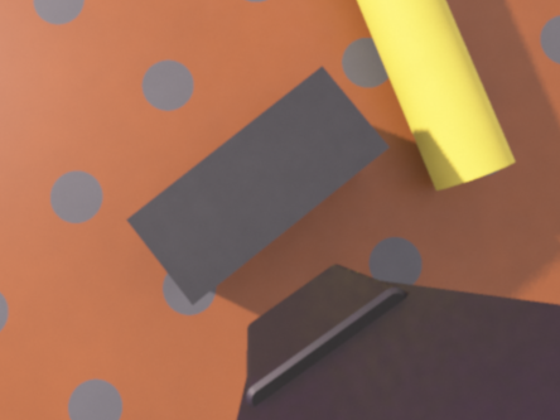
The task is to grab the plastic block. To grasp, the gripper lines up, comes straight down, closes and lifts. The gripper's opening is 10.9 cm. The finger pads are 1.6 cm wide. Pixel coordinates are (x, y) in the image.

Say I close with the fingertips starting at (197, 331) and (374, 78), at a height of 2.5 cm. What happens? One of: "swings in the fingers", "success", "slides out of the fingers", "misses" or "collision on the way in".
success
